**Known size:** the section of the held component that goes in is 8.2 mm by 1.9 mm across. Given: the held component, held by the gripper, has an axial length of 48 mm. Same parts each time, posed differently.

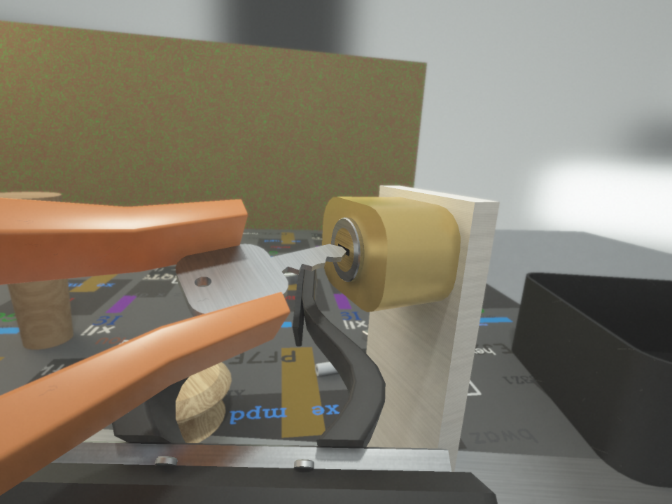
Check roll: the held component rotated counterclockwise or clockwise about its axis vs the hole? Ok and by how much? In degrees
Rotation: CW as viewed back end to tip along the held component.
clockwise, 20 deg

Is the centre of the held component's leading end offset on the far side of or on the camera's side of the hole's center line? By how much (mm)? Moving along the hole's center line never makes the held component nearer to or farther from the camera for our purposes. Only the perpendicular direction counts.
camera's side, 2 mm

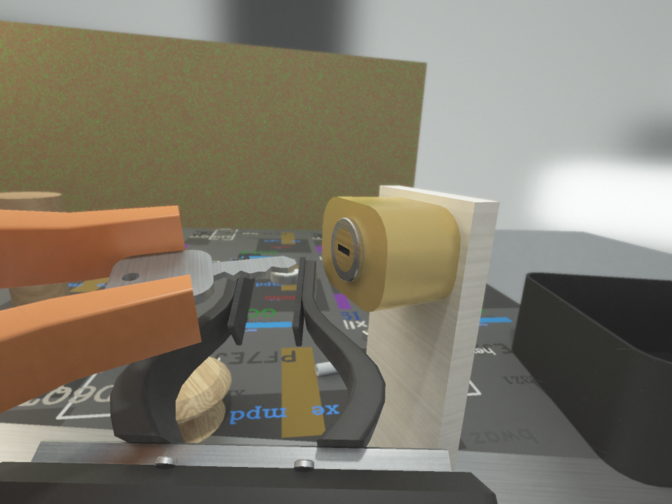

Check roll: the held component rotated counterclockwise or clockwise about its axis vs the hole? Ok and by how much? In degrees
clockwise, 12 deg

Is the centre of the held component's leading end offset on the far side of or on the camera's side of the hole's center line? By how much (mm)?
camera's side, 1 mm

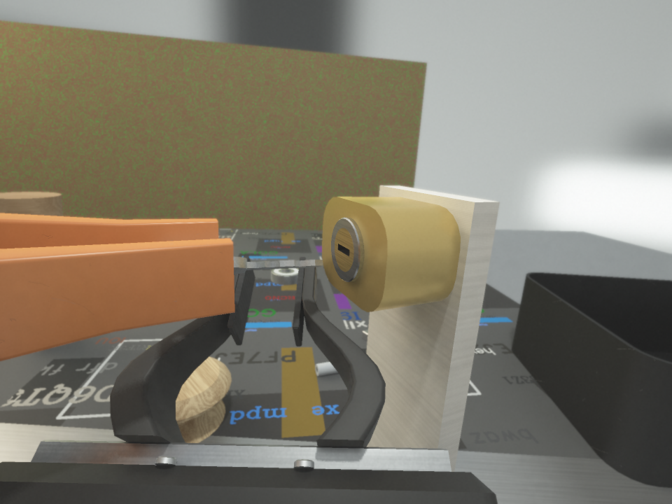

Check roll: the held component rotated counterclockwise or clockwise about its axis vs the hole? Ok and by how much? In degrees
counterclockwise, 23 deg

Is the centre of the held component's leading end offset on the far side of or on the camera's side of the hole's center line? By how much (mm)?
far side, 1 mm

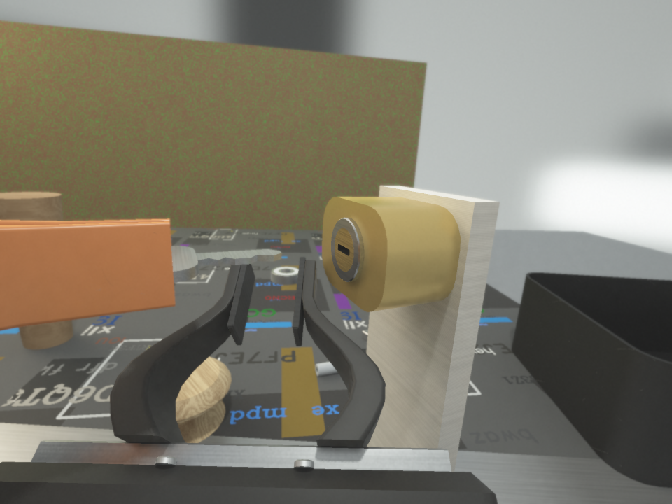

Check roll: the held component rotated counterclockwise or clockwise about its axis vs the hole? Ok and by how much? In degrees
0 deg

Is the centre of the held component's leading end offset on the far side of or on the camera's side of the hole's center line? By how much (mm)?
0 mm

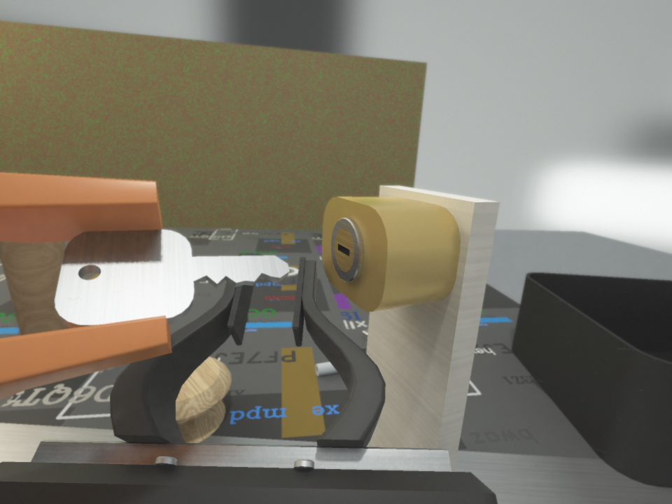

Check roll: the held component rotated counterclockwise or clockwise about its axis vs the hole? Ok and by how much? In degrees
clockwise, 36 deg

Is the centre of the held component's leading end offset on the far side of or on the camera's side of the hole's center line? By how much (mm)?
camera's side, 13 mm

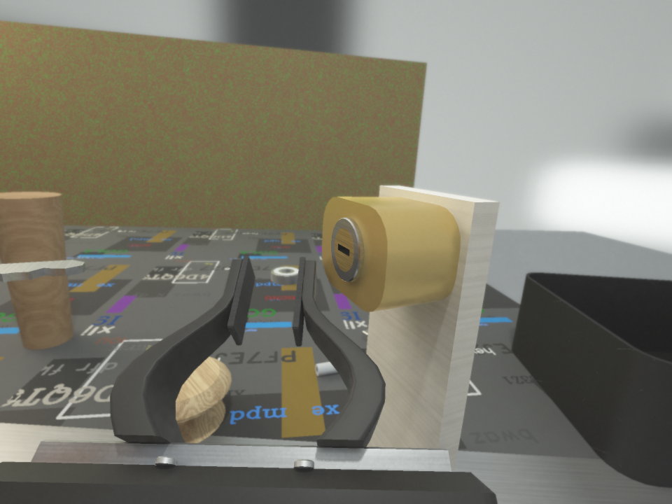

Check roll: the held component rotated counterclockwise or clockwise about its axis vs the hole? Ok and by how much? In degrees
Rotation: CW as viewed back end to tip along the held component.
0 deg

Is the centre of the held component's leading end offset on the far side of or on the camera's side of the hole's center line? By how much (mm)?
0 mm

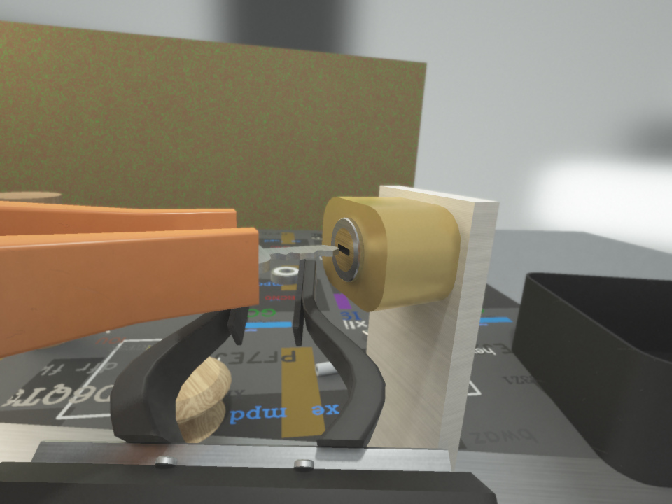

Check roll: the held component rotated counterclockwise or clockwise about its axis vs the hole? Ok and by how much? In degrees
0 deg

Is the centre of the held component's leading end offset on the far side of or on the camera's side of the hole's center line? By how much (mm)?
0 mm
